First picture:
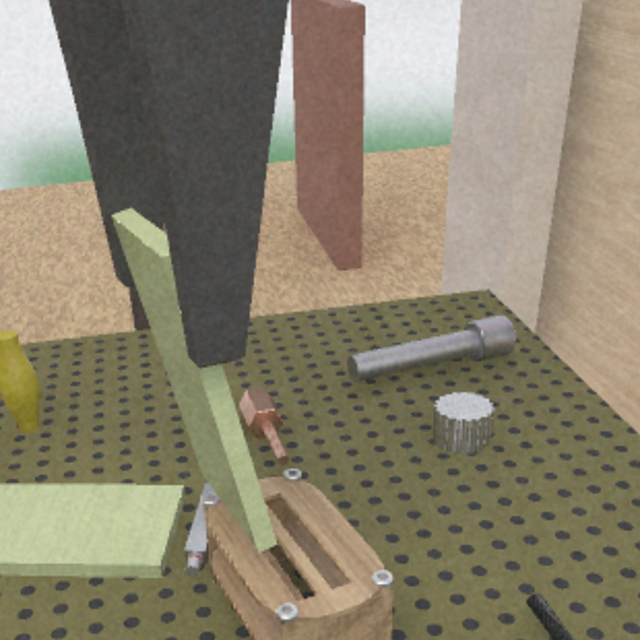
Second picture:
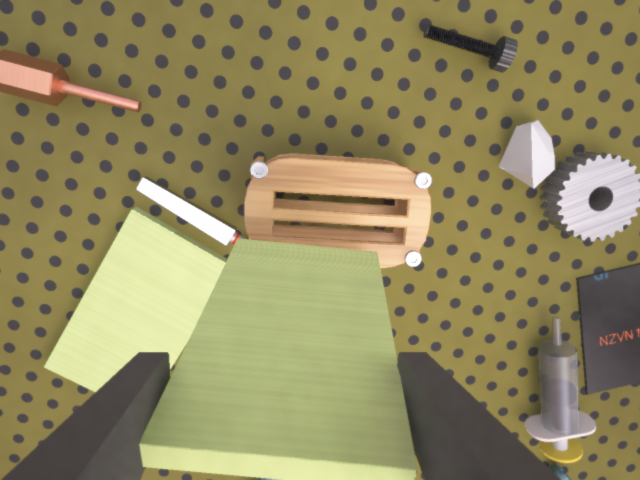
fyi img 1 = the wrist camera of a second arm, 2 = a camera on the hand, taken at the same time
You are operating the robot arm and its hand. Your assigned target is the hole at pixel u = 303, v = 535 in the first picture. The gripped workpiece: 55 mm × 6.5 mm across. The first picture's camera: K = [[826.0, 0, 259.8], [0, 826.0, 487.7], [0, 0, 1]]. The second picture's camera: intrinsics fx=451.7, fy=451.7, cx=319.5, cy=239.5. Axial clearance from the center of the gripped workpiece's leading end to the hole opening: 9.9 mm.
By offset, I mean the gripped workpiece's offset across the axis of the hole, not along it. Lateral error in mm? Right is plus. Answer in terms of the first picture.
-21.8 mm
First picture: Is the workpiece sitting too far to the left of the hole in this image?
Yes
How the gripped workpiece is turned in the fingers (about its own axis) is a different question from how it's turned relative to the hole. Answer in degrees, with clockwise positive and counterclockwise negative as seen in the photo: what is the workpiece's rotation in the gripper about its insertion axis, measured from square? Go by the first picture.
+2°
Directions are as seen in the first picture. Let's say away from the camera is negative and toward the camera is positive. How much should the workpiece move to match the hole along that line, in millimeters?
+5.4 mm
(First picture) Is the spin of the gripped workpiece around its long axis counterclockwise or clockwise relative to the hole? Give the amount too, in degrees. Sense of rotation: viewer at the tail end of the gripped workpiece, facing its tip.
clockwise, 1°
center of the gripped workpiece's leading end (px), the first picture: (237,507)
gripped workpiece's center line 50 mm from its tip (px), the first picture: (194,379)
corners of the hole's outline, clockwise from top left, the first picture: (261,496), (278,491), (351,581), (332,587)
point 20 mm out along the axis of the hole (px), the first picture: (301,487)
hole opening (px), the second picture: (341,204)
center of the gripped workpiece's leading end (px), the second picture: (306,252)
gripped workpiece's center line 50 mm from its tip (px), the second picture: (296,327)
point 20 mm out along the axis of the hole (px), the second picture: (346,214)
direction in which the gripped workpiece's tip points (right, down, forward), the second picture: [0.03, -0.42, 0.91]
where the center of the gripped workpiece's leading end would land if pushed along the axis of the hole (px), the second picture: (306,245)
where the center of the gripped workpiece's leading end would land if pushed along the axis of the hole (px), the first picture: (239,530)
